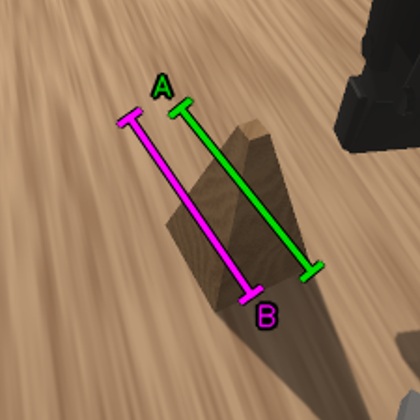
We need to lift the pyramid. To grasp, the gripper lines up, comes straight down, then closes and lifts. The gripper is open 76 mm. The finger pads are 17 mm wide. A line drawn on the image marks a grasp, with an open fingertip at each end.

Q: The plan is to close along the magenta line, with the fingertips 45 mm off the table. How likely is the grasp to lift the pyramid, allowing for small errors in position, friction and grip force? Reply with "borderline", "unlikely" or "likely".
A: unlikely
